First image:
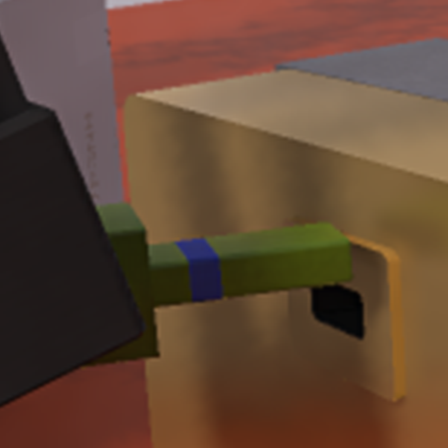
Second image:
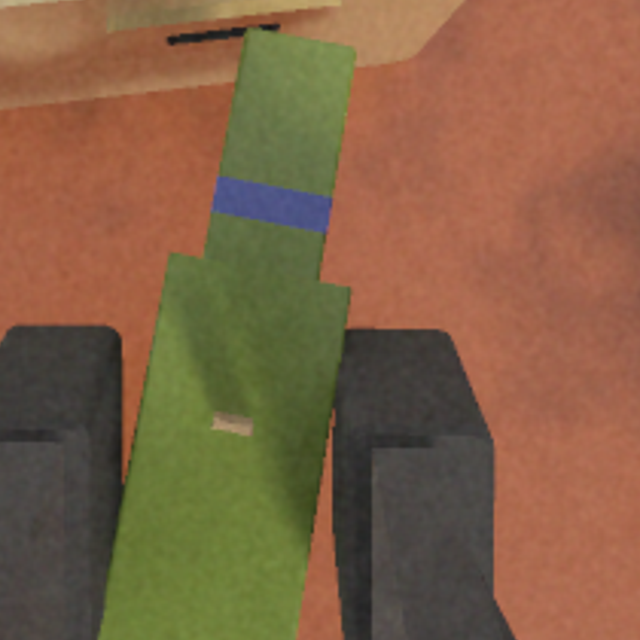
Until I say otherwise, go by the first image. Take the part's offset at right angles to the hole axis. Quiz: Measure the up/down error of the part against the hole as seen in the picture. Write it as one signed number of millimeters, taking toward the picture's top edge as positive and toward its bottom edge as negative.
+5.1 mm
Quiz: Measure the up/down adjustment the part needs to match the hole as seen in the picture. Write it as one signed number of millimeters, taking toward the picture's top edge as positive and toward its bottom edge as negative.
-5.1 mm
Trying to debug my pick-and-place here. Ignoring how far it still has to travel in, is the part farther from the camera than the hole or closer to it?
Closer
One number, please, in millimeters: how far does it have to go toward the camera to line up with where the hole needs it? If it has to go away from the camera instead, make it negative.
-8.0 mm
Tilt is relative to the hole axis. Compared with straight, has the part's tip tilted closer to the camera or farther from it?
Closer to the camera.
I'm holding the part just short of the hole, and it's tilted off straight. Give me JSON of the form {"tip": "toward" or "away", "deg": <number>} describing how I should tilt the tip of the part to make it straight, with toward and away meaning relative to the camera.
{"tip": "away", "deg": 17}
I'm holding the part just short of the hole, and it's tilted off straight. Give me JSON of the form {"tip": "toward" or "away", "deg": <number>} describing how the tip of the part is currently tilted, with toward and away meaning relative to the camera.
{"tip": "toward", "deg": 17}
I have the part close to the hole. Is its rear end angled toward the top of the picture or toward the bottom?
Top
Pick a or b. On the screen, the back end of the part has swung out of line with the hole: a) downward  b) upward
b
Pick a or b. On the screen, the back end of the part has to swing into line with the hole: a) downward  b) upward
a
